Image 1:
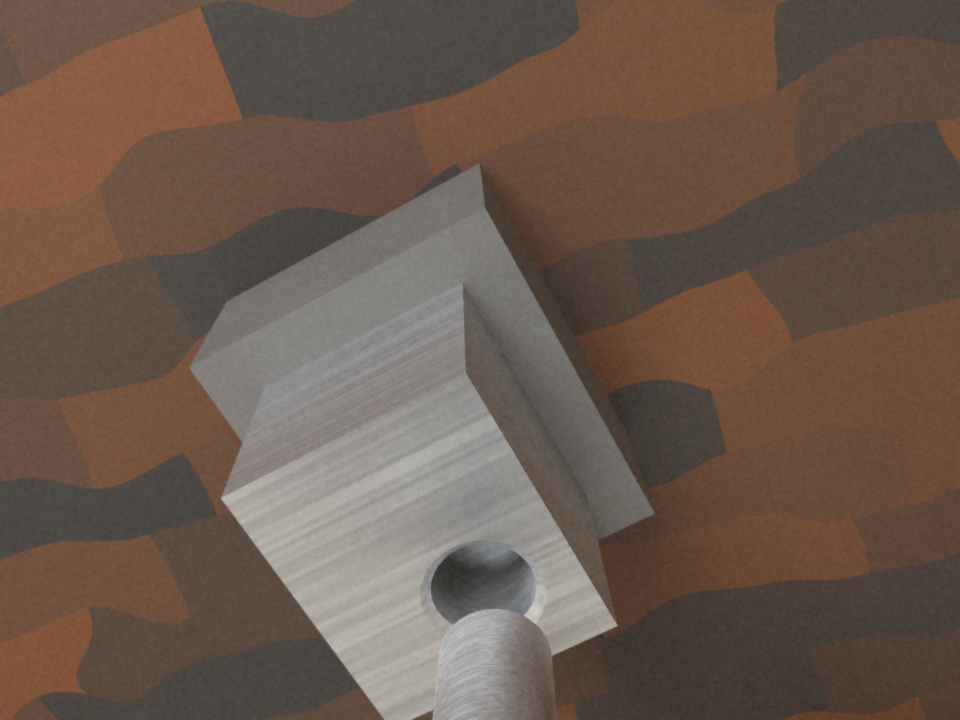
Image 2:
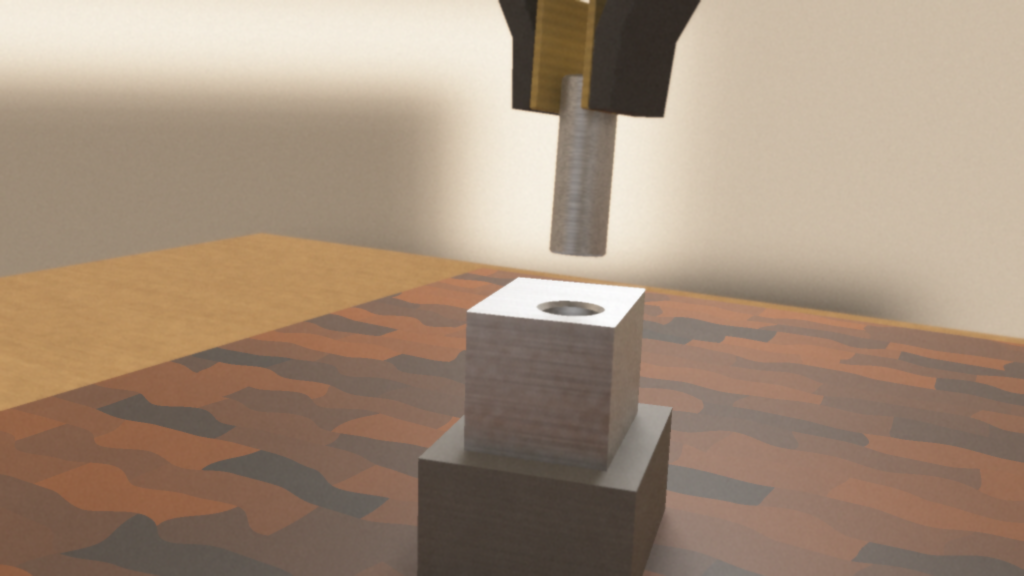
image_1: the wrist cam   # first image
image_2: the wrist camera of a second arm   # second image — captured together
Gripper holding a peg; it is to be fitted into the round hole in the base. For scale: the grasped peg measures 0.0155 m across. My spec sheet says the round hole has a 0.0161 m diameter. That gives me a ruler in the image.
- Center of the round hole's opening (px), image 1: (483, 594)
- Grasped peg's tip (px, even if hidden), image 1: (495, 656)
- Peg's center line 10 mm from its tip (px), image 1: (494, 699)
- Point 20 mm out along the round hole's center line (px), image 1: (488, 682)
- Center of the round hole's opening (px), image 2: (570, 308)
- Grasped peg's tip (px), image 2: (577, 254)
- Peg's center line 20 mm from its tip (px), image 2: (583, 180)
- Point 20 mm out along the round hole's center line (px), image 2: (574, 236)
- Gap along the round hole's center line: 0.015 m
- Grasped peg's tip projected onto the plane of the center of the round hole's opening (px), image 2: (574, 308)
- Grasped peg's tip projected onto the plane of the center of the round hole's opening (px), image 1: (491, 592)
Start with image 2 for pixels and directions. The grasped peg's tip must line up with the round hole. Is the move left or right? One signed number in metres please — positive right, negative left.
-0.001
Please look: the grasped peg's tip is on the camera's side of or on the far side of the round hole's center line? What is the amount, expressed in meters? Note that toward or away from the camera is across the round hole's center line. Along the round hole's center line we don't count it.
0.000 m
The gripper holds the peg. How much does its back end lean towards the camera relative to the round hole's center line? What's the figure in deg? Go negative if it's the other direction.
-6.0
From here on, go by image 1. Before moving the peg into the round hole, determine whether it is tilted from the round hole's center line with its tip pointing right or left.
Right
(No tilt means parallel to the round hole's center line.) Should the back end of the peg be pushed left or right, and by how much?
Right, 2.2°
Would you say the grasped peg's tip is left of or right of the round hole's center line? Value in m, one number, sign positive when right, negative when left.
0.001
